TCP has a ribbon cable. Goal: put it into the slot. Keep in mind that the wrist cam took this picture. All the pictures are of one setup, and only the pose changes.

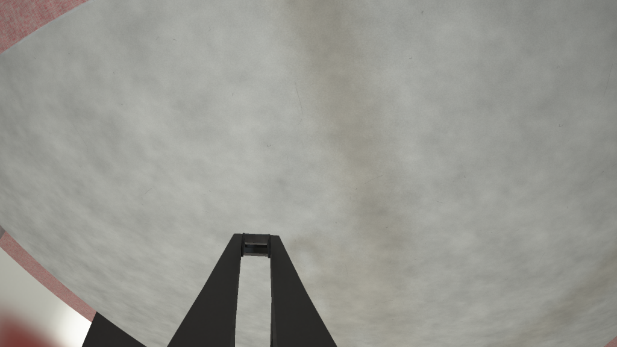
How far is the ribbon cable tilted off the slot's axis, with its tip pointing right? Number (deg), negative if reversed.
0
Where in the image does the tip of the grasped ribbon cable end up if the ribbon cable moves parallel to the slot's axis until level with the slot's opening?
x=256, y=245
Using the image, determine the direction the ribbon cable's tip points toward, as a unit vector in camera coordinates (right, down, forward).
[-0.14, 0.31, 0.94]

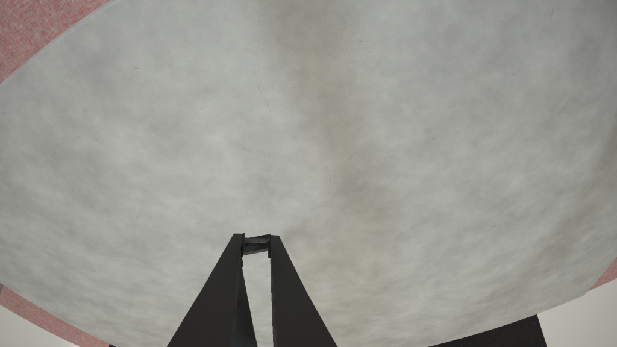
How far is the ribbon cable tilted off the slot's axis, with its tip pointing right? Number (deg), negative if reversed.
-1
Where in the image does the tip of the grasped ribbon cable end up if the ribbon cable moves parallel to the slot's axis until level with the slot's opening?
x=255, y=246
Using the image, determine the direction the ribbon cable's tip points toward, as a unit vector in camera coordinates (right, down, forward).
[-0.16, 0.23, 0.96]

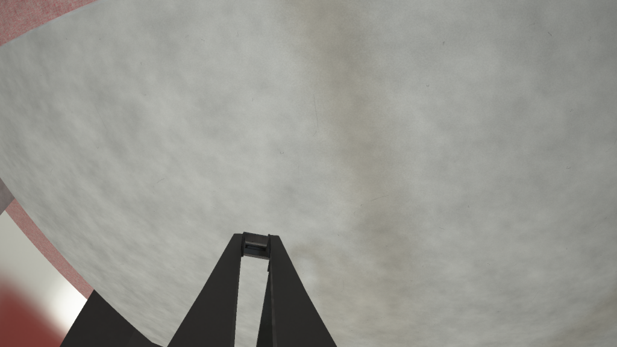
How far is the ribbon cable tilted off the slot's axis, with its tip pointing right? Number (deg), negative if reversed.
0
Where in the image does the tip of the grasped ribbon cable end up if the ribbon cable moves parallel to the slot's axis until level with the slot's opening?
x=255, y=247
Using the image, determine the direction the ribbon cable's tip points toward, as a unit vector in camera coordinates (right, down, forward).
[-0.14, 0.31, 0.94]

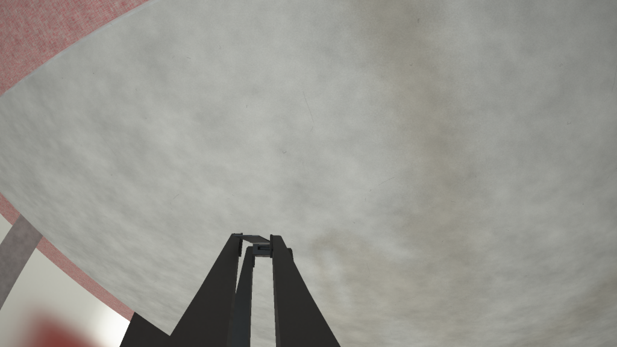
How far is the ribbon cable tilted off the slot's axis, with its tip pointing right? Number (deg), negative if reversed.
8
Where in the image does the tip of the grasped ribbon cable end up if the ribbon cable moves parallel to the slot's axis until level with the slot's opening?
x=268, y=247
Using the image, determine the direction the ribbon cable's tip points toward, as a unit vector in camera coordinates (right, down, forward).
[0.10, 0.28, 0.95]

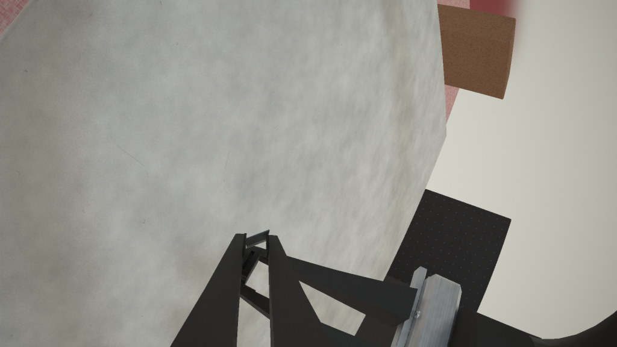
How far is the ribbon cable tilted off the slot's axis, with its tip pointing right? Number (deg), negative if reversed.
2
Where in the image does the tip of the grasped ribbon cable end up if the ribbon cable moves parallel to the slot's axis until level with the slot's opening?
x=255, y=247
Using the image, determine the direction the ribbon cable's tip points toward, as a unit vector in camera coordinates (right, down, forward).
[-0.14, 0.31, 0.94]
